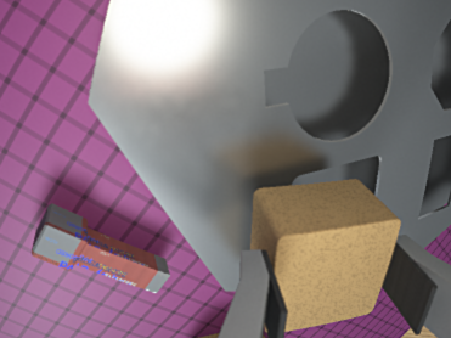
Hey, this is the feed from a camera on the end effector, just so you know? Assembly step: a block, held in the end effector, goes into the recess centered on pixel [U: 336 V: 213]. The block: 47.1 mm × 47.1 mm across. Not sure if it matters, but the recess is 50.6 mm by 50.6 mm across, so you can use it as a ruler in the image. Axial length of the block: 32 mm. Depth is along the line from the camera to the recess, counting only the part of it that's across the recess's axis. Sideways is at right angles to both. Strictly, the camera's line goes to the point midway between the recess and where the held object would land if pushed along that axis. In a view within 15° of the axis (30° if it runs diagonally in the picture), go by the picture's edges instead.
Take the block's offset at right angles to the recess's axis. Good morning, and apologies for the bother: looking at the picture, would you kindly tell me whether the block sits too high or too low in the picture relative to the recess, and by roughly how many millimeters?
Too low, by 16.4 mm
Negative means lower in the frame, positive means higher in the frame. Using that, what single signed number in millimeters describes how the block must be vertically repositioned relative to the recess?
+16.4 mm
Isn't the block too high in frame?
No
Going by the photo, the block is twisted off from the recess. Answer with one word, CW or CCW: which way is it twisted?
CW
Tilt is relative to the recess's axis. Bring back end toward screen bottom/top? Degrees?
Toward screen top, 5°
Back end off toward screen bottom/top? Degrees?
Toward screen bottom, 5°
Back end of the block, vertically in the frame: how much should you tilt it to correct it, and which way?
5°, up
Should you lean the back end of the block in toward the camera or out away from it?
away
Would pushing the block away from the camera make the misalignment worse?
No
